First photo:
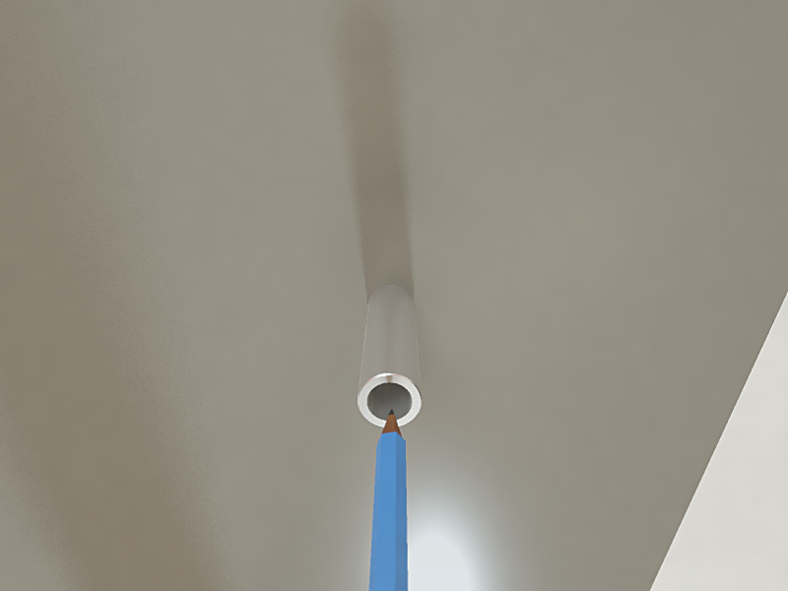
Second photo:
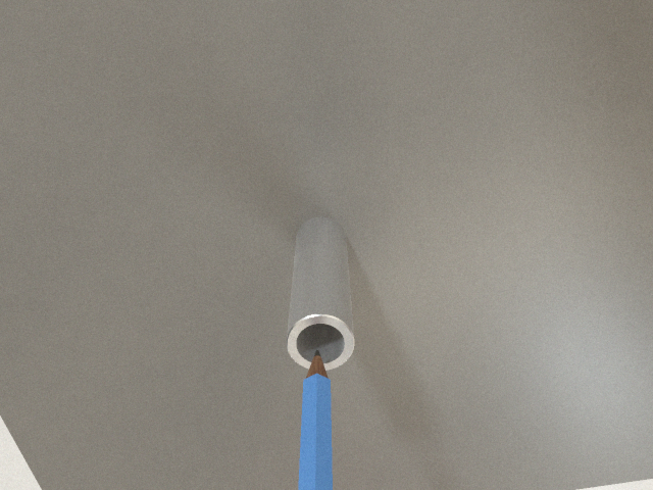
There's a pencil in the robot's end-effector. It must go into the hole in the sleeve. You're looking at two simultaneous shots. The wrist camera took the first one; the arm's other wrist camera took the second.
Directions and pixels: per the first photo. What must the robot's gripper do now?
It's lined up and straight, so slide it straight in.
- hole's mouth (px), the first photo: (389, 402)
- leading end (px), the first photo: (391, 410)
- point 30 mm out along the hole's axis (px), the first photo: (388, 465)
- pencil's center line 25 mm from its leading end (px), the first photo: (390, 464)
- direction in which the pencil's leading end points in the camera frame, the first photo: [0.00, -0.41, 0.91]
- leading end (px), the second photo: (317, 351)
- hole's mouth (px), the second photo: (320, 344)
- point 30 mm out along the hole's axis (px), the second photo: (319, 412)
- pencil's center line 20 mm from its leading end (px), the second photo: (316, 395)
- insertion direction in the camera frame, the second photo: [0.00, -0.43, 0.90]
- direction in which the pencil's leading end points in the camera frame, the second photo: [-0.01, -0.43, 0.91]
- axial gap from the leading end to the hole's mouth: 3.8 mm
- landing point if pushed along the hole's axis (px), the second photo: (317, 343)
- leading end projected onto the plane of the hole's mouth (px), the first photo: (391, 403)
